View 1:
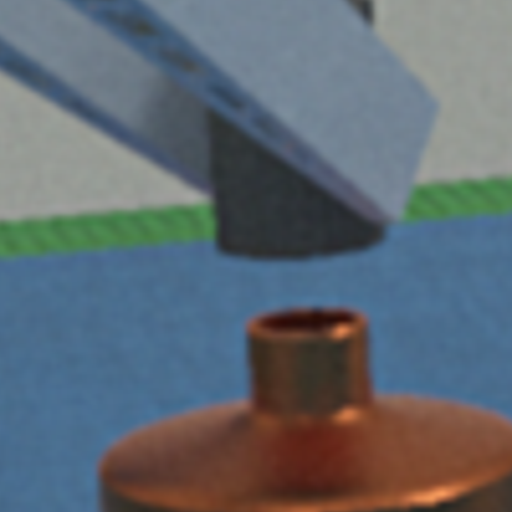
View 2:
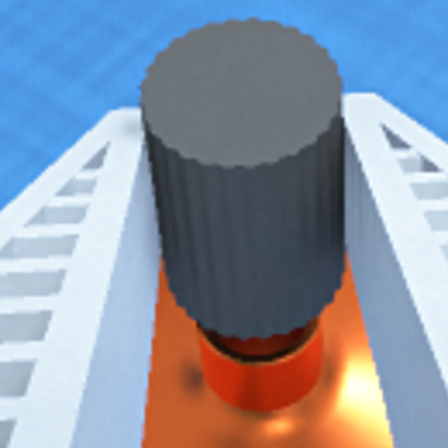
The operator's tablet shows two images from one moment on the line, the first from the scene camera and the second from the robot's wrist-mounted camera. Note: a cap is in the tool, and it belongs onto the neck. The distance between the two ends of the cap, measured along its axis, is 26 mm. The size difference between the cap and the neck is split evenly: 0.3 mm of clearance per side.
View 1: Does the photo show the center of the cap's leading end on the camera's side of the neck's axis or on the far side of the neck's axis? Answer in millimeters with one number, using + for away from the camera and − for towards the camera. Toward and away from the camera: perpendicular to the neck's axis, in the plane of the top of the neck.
-0.2

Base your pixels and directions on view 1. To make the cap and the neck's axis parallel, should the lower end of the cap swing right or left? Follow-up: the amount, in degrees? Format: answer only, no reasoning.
left, 0.3°

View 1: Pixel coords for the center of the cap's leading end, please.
[301, 241]

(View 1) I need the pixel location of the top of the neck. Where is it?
[307, 320]

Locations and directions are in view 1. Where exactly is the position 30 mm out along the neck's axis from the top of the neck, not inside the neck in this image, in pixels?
[292, 48]

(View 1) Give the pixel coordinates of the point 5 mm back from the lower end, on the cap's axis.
[298, 196]

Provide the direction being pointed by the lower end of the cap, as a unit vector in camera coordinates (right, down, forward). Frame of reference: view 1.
[0.06, 0.99, 0.09]

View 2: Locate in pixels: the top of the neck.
[258, 311]

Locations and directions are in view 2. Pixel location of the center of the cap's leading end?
[255, 263]

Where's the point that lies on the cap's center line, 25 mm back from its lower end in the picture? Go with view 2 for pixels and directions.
[241, 98]

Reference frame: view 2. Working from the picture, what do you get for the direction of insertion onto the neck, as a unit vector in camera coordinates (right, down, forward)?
[0.03, 0.66, 0.75]

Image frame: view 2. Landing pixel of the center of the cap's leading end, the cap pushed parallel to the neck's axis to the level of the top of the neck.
[259, 313]

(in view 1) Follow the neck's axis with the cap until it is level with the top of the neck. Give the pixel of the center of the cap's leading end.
[305, 321]
